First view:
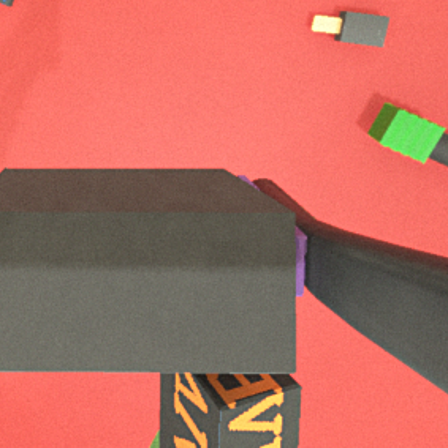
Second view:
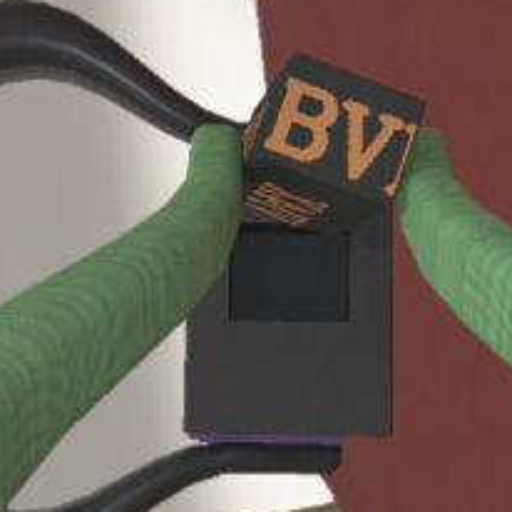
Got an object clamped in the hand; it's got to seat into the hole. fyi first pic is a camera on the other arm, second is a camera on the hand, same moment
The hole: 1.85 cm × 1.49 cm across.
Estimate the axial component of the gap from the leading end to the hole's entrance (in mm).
6.3 mm
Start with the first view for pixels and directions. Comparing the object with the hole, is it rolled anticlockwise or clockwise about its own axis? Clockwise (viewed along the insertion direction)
clockwise
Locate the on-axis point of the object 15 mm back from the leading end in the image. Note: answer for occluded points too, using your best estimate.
(222, 439)
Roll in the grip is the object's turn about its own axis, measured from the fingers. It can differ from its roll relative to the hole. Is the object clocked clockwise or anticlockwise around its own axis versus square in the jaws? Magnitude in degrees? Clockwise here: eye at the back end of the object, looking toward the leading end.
clockwise, 19 degrees
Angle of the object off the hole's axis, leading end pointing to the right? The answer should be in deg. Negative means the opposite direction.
+1
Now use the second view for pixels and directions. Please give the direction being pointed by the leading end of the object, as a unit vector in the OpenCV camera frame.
[-0.13, 0.14, 0.98]
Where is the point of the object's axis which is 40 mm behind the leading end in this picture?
(342, 129)
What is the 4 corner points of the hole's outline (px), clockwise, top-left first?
(229, 221), (351, 223), (350, 322), (227, 320)
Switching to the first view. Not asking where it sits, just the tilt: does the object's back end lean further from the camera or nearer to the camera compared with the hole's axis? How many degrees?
further, 8 degrees
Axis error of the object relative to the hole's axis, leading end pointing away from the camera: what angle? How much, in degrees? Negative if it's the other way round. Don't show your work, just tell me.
-8
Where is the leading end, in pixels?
(225, 354)
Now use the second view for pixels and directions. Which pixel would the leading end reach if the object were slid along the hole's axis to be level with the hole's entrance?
(291, 179)
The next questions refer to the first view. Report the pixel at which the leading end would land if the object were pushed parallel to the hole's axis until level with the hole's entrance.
(225, 314)
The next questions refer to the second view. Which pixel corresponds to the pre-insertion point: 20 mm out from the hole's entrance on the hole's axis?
(291, 261)
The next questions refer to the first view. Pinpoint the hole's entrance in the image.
(138, 313)
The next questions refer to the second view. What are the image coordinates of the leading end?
(291, 174)
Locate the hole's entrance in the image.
(289, 271)
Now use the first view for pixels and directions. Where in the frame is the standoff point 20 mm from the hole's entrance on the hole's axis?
(138, 441)
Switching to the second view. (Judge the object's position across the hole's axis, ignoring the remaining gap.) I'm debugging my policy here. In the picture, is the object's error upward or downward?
Upward
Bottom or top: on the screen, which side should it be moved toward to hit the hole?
bottom
